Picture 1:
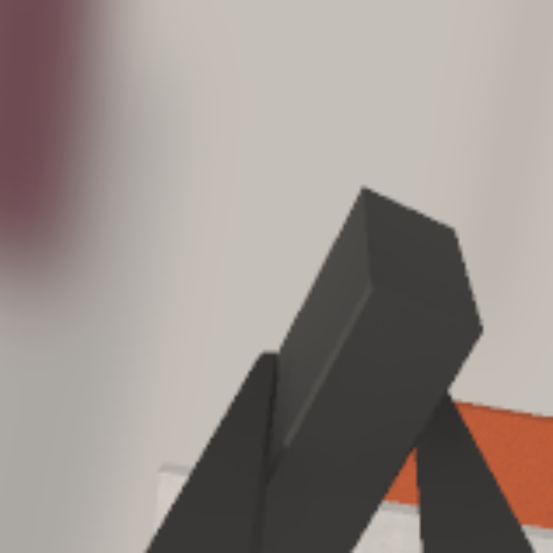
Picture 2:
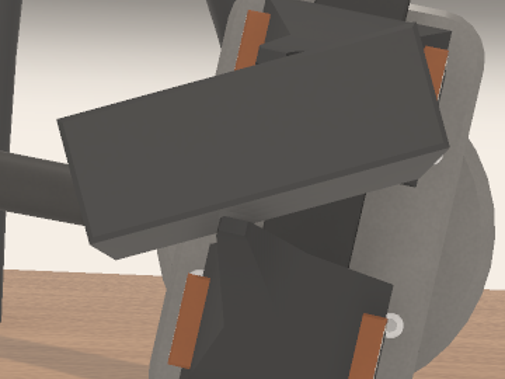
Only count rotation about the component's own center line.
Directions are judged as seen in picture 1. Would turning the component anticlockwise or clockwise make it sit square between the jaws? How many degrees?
anticlockwise, 28 degrees
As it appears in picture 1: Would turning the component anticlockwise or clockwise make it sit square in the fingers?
anticlockwise
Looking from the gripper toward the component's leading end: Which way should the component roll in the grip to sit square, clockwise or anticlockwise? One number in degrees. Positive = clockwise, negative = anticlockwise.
-28
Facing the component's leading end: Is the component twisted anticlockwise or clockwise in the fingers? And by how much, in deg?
anticlockwise, 28 degrees
